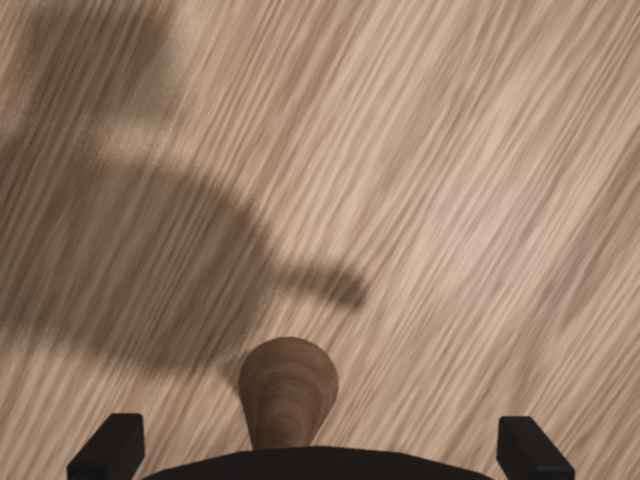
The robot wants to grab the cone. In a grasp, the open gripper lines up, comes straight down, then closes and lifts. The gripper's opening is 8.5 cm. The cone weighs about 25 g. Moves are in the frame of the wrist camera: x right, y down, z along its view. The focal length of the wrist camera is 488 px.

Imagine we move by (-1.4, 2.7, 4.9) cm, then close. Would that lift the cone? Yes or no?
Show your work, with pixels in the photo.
Open fingertips: (154, 458) and (402, 459)
Their height above the table: 4.9 cm
Way in: clear.
The fingers overlap it by 2.3 cm from their tips.
Width at the pads: 1.7 cm
Once gripped, the pads press on it about 15° from head-on.
Weight: about 25 g
Center of mass: (285, 407), 0.4 cm horizontally from the middle of where it's gripped
The pads can hold that.
Answer: Yes
